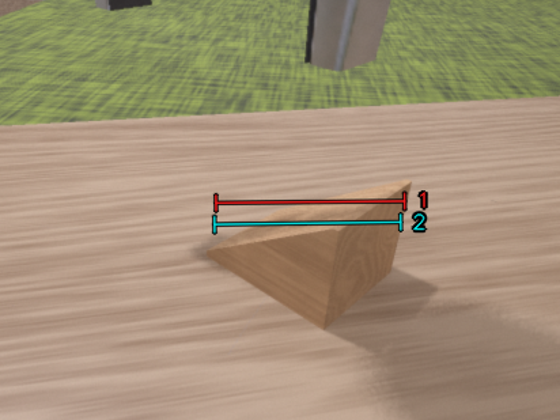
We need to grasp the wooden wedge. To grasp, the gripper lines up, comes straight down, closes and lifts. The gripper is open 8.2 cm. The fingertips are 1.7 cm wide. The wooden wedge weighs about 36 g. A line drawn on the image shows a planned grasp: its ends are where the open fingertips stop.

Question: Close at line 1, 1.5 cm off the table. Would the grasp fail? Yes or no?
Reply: Yes
